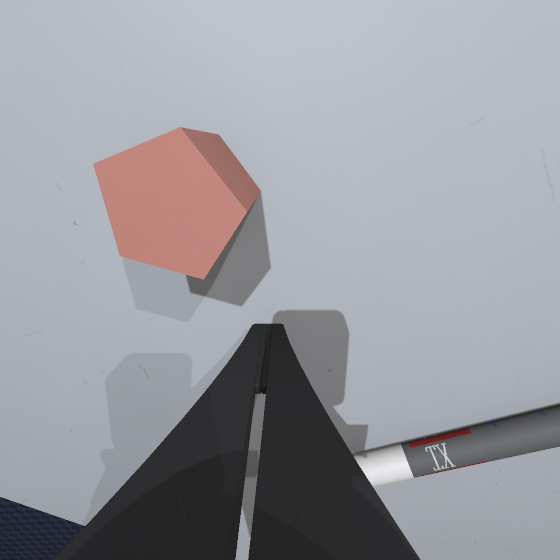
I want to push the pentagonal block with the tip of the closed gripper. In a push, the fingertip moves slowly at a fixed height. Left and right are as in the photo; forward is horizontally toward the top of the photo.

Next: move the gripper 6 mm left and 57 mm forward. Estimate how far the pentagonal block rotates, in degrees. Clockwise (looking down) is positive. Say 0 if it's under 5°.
-20

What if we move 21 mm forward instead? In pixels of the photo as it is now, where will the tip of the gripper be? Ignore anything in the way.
(267, 283)

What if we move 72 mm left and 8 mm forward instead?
(98, 307)

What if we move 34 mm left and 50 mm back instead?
(204, 405)
